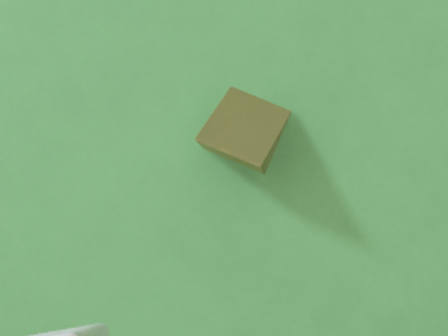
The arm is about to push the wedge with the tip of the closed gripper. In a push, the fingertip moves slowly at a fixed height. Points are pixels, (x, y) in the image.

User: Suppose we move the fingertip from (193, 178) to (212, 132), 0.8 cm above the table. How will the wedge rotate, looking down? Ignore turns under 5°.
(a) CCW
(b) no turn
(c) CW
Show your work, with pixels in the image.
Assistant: In the image, it goes mostly up.
The center of mass is at (242, 136).
The push's line passes left of the center of mass.
Pushing up, left of the center of mass, turns it clockwise.
Answer: c
